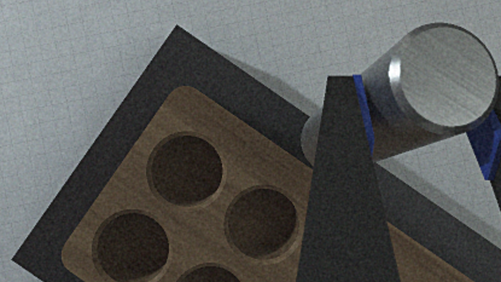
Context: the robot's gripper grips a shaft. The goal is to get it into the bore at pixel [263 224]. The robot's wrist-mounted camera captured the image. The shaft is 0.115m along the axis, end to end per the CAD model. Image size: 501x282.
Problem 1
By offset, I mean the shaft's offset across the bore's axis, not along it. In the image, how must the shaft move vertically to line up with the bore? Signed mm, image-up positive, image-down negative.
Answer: -38 mm
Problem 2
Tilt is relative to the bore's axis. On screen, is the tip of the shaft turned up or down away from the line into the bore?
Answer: down
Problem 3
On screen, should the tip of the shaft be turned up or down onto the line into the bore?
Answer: up
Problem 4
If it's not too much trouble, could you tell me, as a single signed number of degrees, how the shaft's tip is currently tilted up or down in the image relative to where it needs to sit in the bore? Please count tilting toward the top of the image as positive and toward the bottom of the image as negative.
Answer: -9°
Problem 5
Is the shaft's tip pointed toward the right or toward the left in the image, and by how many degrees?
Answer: Toward the left, 7°
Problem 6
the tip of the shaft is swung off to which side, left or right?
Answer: left
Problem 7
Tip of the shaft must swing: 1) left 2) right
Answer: 2
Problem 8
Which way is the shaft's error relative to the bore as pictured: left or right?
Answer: Right
